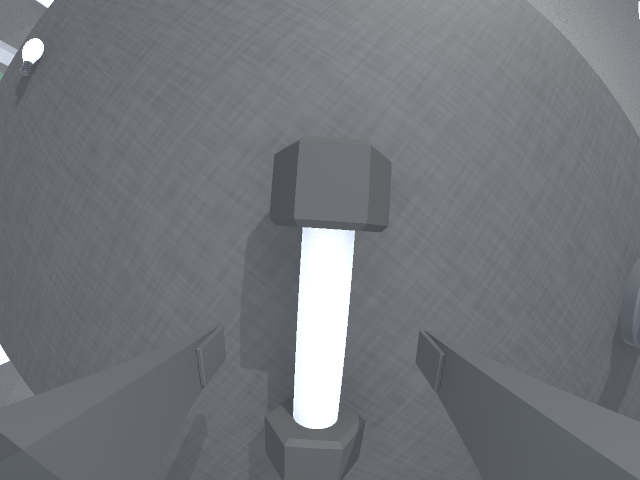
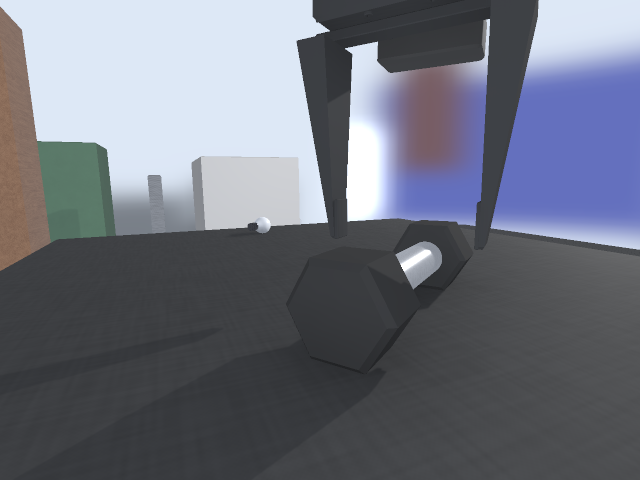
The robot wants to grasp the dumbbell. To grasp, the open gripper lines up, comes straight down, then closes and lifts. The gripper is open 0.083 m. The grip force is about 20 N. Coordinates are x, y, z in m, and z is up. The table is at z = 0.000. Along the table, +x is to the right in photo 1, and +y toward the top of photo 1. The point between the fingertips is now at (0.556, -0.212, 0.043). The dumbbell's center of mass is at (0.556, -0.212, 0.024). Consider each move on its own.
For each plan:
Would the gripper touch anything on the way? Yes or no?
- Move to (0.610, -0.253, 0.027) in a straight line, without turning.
Yes
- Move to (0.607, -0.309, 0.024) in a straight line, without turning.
Yes
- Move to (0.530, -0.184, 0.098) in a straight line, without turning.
No
